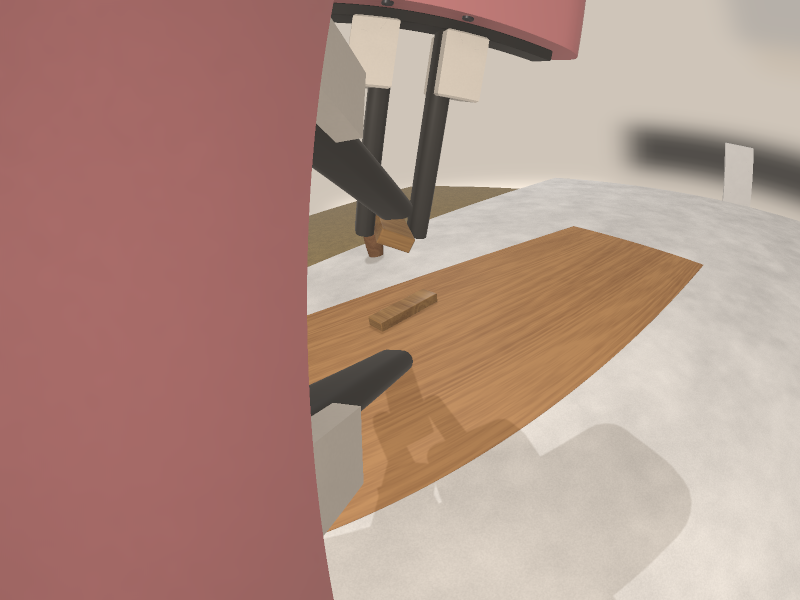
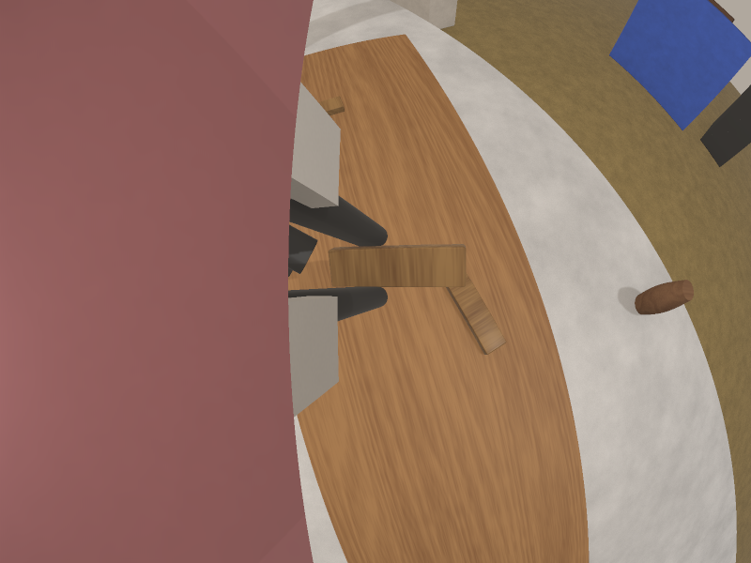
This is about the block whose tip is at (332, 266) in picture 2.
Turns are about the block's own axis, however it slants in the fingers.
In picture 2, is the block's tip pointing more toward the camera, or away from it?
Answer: away
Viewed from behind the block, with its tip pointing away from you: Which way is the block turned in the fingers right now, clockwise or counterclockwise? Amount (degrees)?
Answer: 17.0 deg counterclockwise
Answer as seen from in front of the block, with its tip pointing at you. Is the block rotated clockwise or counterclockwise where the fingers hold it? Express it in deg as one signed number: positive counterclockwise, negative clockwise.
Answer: -17.0
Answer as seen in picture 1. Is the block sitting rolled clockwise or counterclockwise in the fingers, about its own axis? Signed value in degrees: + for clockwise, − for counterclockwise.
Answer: 17.0
